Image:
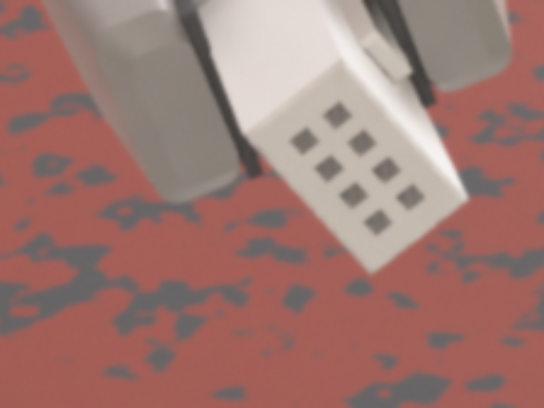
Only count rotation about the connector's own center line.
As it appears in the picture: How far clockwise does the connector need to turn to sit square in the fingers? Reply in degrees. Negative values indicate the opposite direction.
17
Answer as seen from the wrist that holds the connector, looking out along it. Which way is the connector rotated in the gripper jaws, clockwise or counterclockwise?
clockwise
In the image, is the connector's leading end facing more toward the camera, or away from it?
toward
